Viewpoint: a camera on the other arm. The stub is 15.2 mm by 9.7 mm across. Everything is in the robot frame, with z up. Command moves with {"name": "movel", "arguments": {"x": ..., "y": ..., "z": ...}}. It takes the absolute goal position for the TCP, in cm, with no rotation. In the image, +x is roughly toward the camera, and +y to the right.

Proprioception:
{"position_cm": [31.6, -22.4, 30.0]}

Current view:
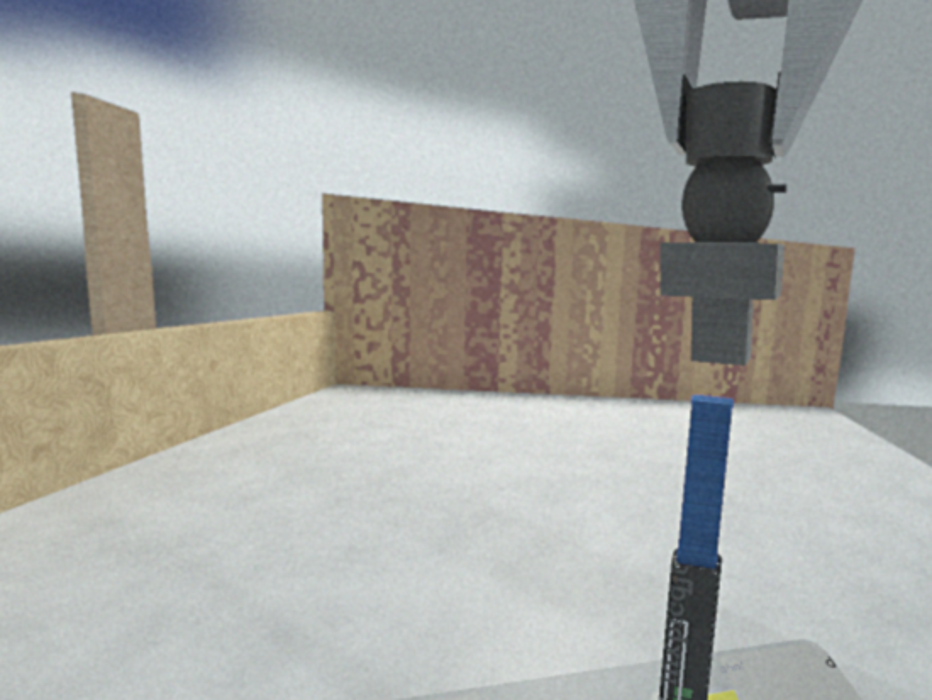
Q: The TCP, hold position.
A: {"name": "movel", "arguments": {"x": 31.6, "y": -22.4, "z": 30.0}}
